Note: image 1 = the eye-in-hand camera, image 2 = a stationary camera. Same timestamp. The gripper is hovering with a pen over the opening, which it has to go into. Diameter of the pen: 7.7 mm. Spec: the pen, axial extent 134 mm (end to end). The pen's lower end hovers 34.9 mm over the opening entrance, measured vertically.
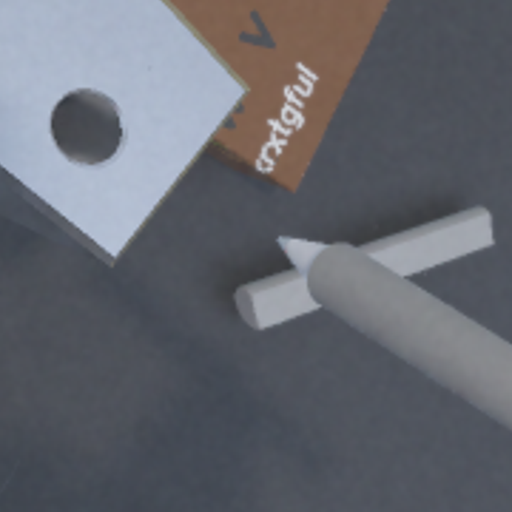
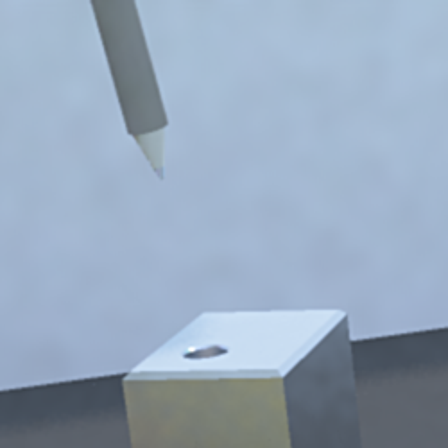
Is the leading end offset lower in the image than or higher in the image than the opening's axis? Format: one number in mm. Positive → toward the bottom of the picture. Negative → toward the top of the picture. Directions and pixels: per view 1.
3.7
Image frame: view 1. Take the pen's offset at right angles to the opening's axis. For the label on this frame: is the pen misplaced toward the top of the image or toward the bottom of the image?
Bottom
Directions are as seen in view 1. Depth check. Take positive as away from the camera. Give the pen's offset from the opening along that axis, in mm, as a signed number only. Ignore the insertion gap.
+4.5
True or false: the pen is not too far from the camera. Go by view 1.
False
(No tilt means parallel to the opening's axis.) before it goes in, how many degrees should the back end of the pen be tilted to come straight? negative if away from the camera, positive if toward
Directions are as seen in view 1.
+5°
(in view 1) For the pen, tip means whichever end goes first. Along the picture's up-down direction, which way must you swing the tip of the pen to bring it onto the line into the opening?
Downward
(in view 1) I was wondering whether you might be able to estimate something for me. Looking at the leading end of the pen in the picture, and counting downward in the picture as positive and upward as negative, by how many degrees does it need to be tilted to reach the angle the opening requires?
+8°
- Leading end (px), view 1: (280, 239)
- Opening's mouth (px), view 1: (89, 129)
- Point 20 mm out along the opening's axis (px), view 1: (181, 165)
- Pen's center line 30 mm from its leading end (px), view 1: (457, 352)
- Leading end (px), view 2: (162, 179)
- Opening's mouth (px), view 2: (205, 351)
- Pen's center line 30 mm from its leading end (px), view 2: (118, 21)
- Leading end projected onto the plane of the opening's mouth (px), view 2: (186, 360)
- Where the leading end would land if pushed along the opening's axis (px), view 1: (115, 171)
